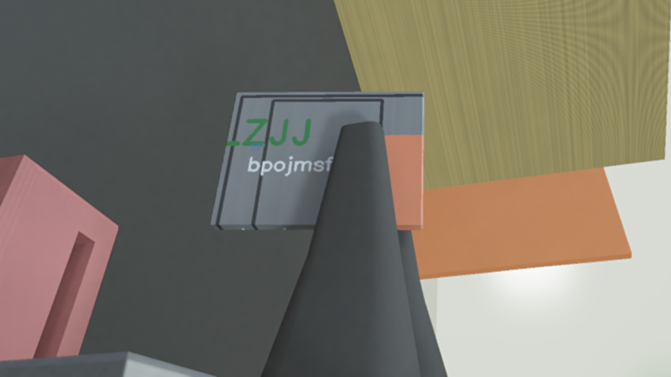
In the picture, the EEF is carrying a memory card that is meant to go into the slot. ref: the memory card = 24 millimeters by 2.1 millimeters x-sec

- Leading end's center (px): x=225, y=157
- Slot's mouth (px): x=57, y=320
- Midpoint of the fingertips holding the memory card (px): x=370, y=139
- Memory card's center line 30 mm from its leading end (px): x=410, y=157
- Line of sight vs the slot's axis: 49°
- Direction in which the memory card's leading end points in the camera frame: [-1.00, 0.00, 0.04]

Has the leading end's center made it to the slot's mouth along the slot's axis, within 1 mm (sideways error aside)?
No
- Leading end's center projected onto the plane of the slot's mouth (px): x=121, y=172
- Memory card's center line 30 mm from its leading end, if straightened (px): x=406, y=131
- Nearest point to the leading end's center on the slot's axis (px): x=182, y=308

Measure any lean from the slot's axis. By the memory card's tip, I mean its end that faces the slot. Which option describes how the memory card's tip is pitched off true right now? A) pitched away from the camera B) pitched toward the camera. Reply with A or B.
B

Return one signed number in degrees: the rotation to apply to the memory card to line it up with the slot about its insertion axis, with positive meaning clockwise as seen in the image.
6

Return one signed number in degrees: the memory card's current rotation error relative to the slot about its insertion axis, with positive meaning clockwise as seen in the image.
-6

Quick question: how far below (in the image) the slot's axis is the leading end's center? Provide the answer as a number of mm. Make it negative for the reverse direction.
-20.9

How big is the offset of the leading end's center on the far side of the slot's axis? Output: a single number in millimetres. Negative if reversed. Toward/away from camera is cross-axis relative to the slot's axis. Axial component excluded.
15.6

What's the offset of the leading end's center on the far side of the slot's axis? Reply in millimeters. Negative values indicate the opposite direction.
15.6
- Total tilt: 11°
